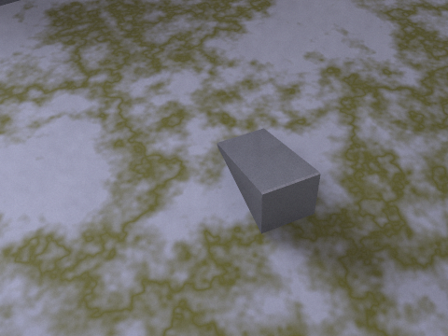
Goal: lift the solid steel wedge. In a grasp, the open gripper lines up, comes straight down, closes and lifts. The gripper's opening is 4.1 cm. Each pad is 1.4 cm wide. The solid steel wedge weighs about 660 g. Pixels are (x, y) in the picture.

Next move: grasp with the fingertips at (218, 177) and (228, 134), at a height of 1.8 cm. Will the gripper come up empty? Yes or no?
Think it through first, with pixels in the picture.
Way in: clear.
The fingers overlap it by 0.1 cm from their tips.
They meet a corner or a slope.
That's too steep for friction to hold.
Answer: Yes
